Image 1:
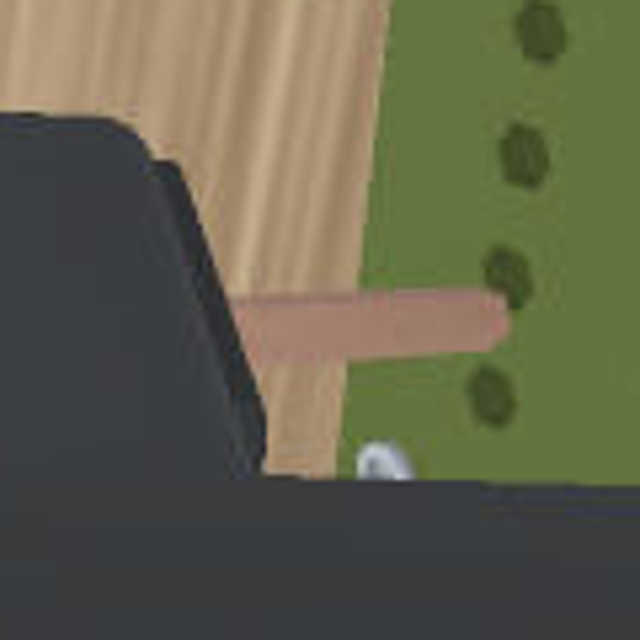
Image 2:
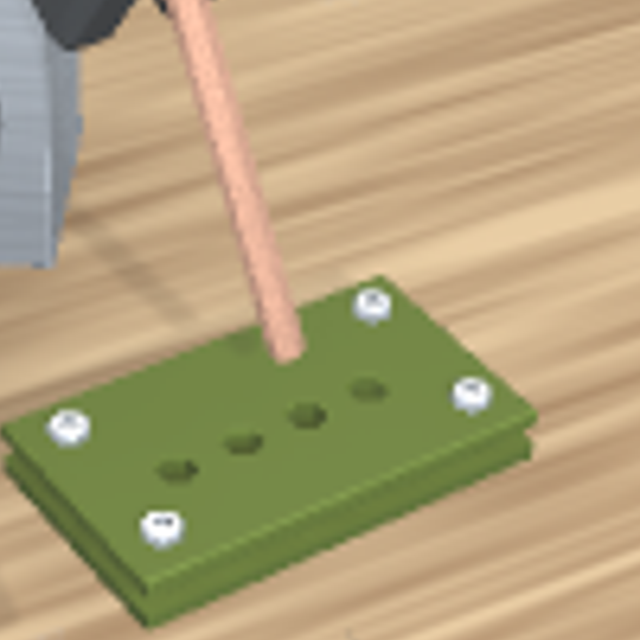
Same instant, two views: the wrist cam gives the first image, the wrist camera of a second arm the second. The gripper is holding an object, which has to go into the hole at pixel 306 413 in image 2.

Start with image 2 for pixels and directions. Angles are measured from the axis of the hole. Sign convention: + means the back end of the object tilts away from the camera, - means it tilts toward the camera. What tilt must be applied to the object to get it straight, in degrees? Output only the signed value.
+2
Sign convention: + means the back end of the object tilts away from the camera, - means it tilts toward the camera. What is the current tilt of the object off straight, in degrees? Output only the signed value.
-2
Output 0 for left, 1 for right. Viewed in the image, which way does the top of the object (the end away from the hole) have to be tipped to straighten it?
1
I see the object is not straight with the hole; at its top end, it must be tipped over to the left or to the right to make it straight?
It must be tipped to the right.
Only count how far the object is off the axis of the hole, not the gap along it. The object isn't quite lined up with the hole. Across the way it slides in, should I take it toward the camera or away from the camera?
toward
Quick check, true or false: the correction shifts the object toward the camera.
True
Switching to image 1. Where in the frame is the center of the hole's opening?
[504, 279]
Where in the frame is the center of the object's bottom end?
[486, 318]
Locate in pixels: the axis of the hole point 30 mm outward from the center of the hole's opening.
[165, 370]
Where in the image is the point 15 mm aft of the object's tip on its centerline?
[351, 325]
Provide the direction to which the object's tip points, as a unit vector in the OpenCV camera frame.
[0.69, 0.03, 0.72]
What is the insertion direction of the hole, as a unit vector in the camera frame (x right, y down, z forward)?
[0.81, -0.14, 0.57]
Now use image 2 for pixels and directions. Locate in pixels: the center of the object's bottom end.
[287, 351]
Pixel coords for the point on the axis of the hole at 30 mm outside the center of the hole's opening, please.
[319, 191]
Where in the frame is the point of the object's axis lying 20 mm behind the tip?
[246, 207]
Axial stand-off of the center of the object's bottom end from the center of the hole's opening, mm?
6.2 mm
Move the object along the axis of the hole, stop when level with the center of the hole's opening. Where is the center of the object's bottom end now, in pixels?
[285, 394]
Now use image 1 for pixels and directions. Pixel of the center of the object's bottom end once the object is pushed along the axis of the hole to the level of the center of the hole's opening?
[551, 300]
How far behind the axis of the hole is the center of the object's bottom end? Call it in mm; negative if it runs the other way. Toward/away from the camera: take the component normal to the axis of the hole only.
-3.5
